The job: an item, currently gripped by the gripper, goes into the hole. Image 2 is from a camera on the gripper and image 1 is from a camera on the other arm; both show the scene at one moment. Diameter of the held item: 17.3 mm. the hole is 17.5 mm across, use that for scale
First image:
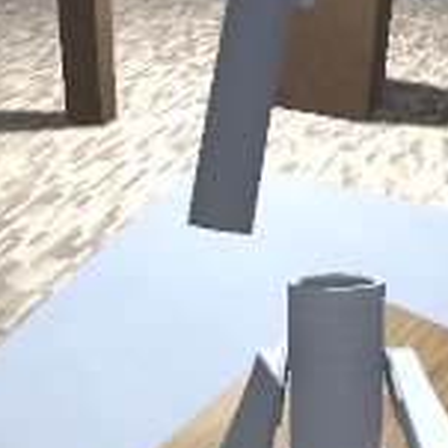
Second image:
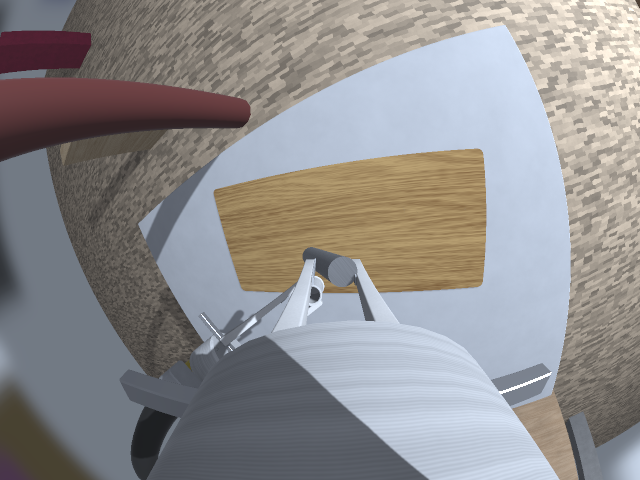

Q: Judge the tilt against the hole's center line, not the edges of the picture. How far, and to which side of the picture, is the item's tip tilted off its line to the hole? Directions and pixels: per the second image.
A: 13.7° to the left

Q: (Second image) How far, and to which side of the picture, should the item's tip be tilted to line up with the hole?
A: 13.7° to the right

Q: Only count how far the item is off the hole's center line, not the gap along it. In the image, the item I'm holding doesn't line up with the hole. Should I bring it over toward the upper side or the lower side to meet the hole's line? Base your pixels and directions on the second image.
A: lower

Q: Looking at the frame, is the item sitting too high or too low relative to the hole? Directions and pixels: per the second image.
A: Too high
